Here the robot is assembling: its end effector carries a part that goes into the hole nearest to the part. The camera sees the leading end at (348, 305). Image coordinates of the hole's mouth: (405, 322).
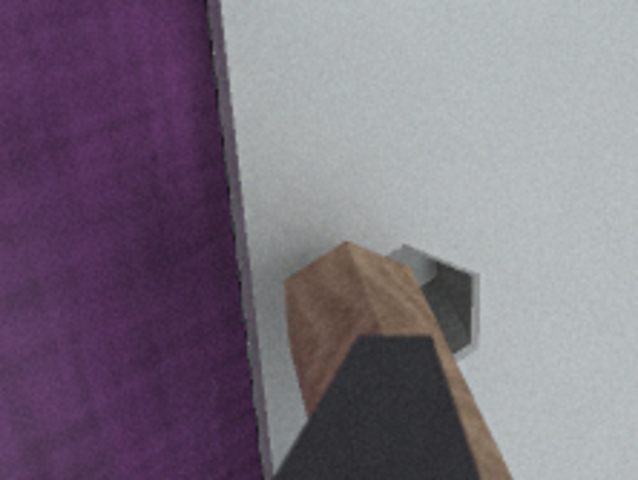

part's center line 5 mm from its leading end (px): (356, 327)
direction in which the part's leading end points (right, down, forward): [-0.26, -0.50, 0.83]
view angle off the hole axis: 34°

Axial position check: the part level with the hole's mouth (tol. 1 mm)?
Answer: yes
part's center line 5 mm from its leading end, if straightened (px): (356, 328)
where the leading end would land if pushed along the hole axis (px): (348, 304)
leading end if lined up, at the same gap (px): (406, 323)

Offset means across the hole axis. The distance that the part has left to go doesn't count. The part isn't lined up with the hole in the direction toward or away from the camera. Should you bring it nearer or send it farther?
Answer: Farther

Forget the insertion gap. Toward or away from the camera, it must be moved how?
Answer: Away from the camera

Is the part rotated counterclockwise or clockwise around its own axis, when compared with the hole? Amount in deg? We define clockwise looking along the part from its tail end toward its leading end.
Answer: 1° clockwise

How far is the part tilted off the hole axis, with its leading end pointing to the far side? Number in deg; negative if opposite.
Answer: 1
